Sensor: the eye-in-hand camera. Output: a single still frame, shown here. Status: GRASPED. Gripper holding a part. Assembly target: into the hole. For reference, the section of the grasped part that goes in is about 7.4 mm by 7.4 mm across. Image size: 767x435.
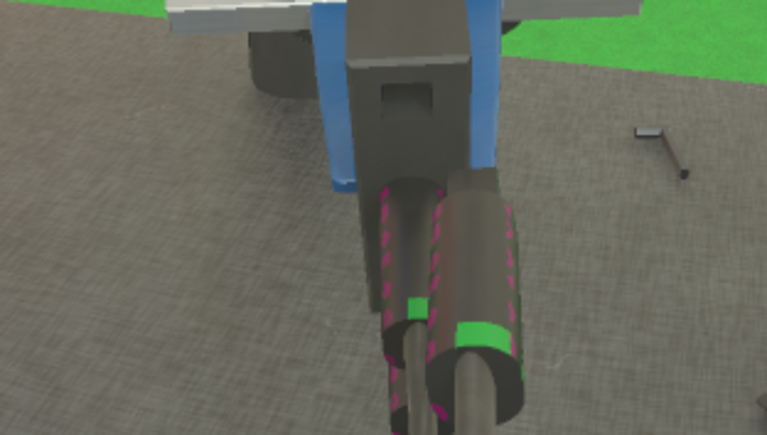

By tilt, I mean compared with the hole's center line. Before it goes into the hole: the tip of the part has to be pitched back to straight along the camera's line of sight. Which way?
Toward the lens
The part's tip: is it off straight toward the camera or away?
Away, by 10.7°.
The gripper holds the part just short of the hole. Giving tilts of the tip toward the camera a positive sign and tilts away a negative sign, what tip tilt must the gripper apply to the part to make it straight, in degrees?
+10.7°
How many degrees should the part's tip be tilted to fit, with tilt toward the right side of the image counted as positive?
-3.9°
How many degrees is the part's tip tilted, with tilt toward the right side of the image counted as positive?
3.9°
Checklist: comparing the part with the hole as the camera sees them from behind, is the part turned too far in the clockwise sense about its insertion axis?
No
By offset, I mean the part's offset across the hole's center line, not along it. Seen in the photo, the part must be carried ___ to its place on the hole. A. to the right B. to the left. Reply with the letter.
B
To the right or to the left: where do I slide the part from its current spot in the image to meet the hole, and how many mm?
To the left, 9.9 mm
